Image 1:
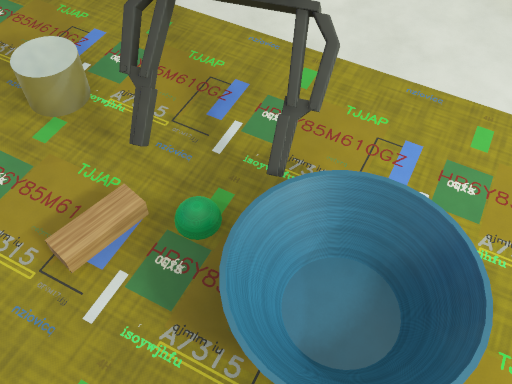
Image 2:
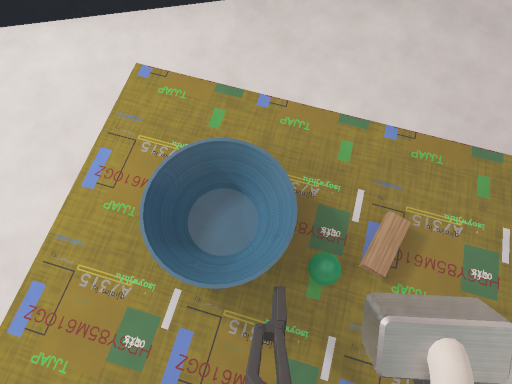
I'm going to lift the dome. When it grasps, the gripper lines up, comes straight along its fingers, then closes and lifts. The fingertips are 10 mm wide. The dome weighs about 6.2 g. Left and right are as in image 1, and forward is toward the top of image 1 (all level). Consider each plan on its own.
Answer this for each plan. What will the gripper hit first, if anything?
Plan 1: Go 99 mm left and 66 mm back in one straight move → Nothing
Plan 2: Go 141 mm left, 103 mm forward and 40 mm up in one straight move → Nothing
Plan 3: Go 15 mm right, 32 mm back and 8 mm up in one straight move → The bowl
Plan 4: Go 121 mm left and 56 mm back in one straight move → Nothing
